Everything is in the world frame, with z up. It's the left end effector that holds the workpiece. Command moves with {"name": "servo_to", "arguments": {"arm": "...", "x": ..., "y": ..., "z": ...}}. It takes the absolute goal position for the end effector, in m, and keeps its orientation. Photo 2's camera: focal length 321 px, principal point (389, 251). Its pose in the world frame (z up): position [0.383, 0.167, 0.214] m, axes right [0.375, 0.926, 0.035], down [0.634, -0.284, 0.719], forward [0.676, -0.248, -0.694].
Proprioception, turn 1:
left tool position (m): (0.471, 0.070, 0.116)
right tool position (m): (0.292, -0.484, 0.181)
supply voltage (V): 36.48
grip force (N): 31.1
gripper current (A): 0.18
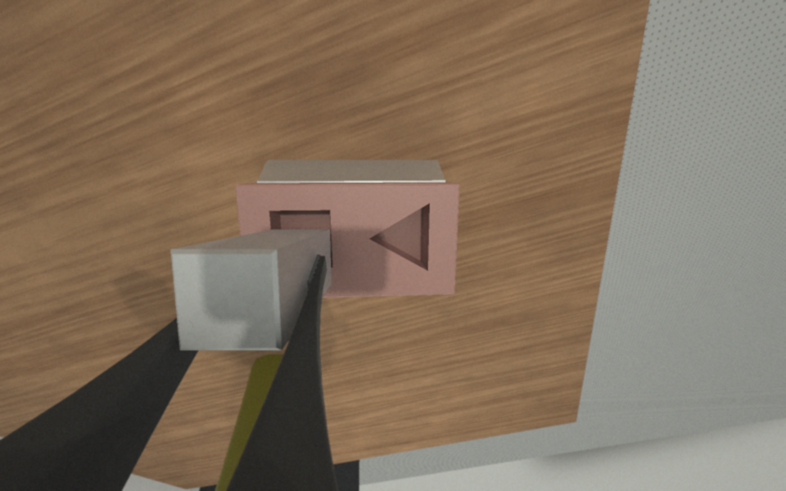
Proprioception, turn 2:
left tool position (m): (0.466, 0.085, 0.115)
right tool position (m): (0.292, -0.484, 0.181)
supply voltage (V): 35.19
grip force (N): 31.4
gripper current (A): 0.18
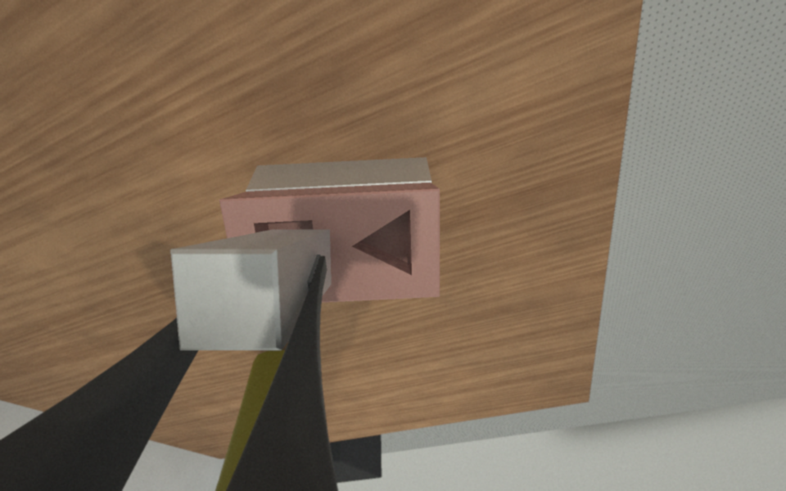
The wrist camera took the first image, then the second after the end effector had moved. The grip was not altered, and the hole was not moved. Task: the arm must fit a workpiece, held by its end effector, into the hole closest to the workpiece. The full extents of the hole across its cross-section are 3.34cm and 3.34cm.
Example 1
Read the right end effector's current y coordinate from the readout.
-0.484 m
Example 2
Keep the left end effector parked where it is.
{"name": "servo_to", "arguments": {"arm": "left", "x": 0.466, "y": 0.085, "z": 0.115}}
